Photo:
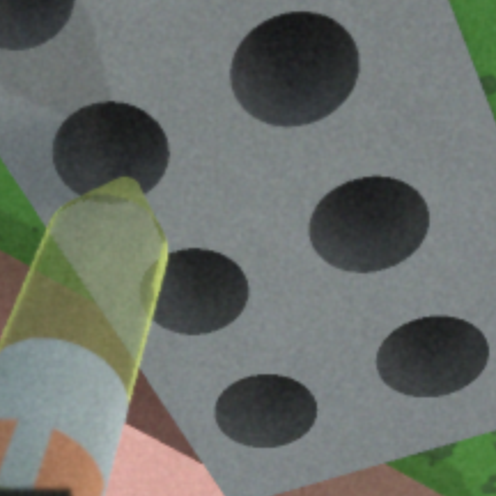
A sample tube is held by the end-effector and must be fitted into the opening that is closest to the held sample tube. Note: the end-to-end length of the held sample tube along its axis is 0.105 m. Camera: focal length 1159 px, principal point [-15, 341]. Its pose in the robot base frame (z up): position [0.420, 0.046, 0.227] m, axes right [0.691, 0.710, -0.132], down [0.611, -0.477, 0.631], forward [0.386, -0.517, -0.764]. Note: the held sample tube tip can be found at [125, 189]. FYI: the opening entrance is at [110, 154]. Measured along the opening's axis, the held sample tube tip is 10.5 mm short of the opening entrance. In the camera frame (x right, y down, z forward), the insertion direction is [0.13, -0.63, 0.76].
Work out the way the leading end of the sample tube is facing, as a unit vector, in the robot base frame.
[0.09, 0.10, -0.99]
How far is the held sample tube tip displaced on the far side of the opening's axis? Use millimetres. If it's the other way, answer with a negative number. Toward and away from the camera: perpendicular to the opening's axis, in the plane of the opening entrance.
0
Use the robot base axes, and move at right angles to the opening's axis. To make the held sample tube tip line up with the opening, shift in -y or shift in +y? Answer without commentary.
-y
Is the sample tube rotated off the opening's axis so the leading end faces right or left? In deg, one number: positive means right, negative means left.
8
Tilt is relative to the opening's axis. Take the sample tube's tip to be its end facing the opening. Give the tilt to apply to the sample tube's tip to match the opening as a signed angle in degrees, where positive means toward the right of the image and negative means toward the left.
-8°
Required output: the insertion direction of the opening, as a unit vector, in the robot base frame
[0.00, 0.00, -1.00]
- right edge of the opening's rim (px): [169, 158]
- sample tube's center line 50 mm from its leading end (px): [58, 387]
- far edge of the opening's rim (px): [106, 203]
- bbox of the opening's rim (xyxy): [52, 101, 169, 203]
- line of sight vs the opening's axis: 30 deg
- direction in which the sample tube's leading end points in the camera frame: [0.27, -0.62, 0.74]
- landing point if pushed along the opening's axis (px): [128, 156]
